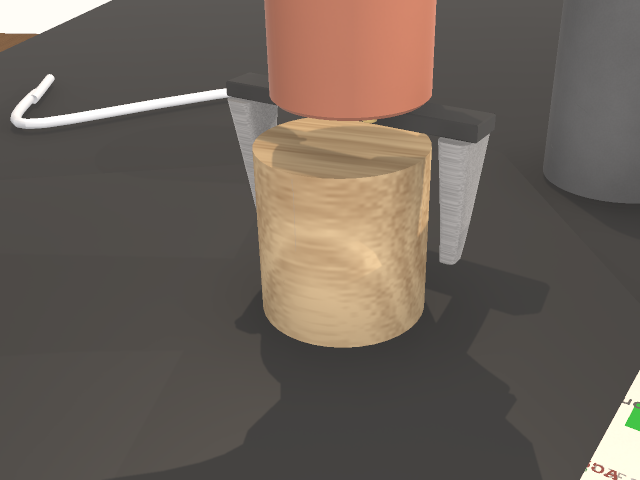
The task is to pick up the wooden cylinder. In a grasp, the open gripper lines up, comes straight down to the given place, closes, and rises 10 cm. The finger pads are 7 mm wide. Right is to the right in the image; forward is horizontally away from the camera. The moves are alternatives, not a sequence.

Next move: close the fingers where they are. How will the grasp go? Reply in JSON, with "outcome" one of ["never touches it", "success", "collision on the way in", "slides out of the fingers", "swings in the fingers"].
{"outcome": "success"}

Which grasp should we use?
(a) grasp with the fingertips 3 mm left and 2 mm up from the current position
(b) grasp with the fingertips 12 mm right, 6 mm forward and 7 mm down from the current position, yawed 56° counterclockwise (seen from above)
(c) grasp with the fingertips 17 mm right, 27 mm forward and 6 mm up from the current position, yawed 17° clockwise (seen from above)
(a)
